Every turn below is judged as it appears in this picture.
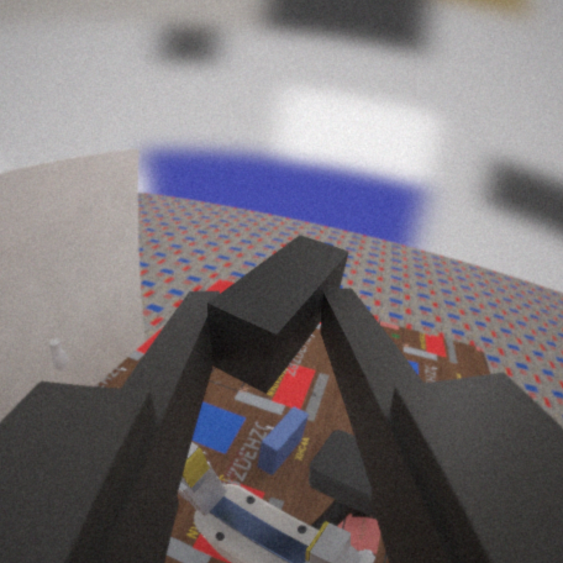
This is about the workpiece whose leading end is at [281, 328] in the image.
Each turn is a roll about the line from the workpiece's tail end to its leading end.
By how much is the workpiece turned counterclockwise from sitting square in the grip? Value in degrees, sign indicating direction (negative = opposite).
-30
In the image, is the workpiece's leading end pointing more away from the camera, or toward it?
away
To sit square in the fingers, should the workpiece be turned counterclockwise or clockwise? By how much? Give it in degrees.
counterclockwise, 30°
